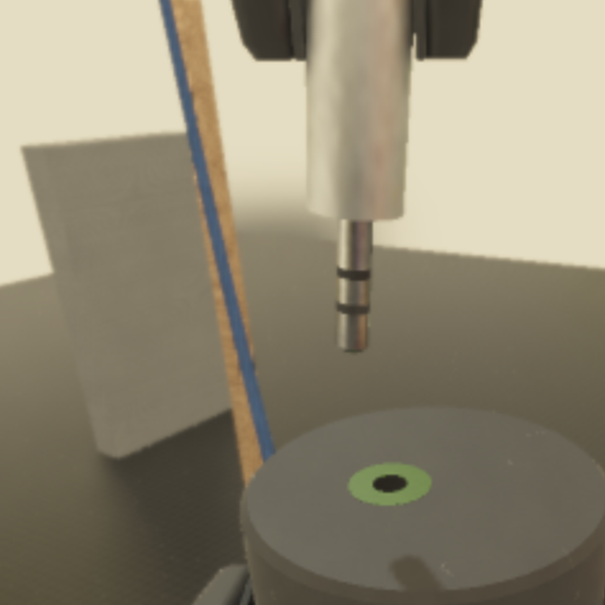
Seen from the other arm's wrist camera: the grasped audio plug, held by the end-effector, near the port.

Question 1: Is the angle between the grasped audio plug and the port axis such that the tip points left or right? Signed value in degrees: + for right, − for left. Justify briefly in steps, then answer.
Tip at (352, 349)
30 mm back along its center line: (360, 17)
If it were straight, that would be at (326, 16)
The difference has a component of 34.0 px right
At about 11.54 px/mm, that's 34.0 / 11.54 = 2.9 mm
Its rear end leans asin(2.9 / 30) = 6° that way, so its tip points left
Answer: -6
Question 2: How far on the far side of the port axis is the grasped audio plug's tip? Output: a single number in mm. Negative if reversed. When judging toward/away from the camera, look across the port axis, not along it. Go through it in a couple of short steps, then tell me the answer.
Tip at (352, 349), port at (390, 483)
Gap along the axis ≈ 16.4 mm
Pushed straight in, it lands at (362, 482)
Its miss has a component of 3.3 px to the far side
Scale that way ≈ 4.24 px/mm
Offset = 3.3 / 4.24 = 0.8 mm
Answer: +0.8
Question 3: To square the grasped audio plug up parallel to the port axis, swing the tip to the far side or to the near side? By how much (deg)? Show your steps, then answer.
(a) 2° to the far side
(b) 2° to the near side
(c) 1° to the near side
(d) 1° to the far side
If it were straight, the grasped audio plug would be seen about 69° from end-on
It's seen about 71° from end-on
Its rear end leans 71 - 69 = 2° to the far side, so its tip points to the near side
Answer: a
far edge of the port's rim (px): (389, 474)
